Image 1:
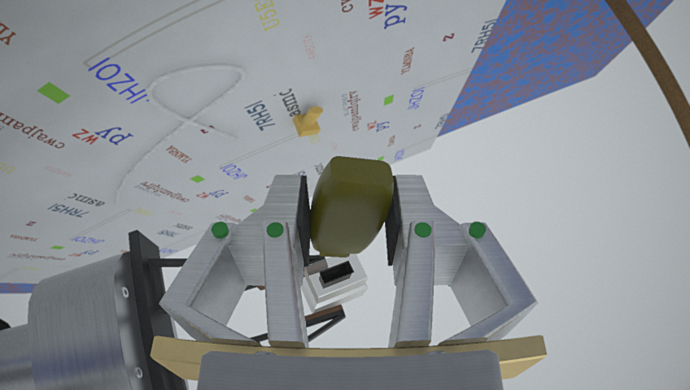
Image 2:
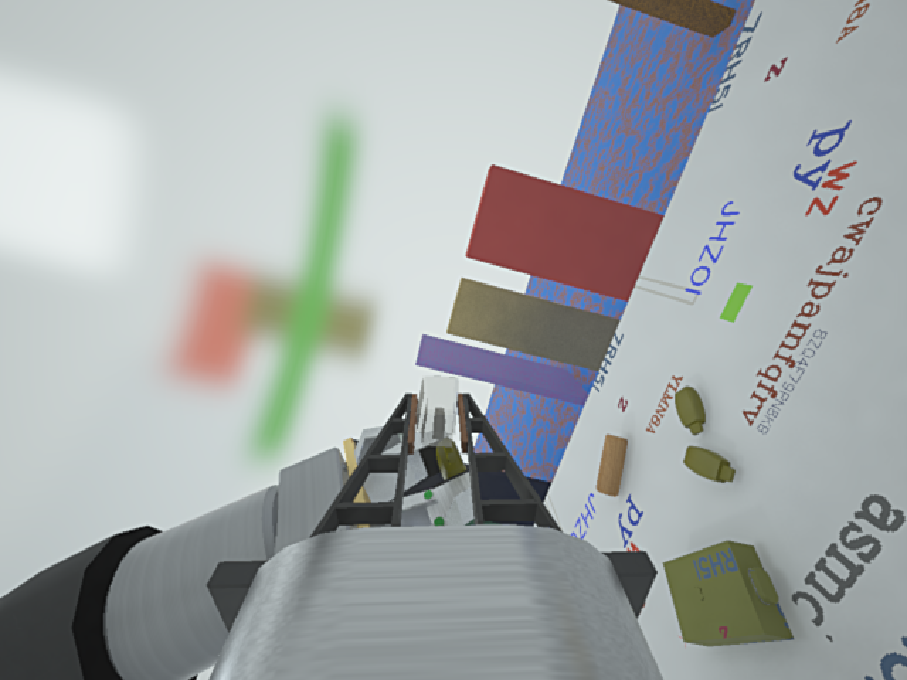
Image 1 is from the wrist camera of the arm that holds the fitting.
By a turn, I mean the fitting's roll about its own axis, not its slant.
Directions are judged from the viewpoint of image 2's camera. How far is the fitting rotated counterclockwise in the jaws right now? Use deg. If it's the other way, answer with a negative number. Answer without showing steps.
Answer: -4
